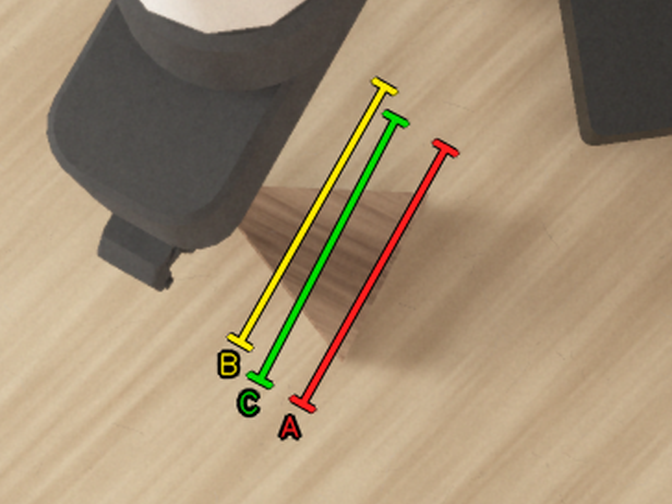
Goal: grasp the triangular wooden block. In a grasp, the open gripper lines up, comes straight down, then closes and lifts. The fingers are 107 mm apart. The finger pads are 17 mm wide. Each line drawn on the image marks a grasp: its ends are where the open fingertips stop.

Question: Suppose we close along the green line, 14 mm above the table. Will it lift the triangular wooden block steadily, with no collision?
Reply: Yes.
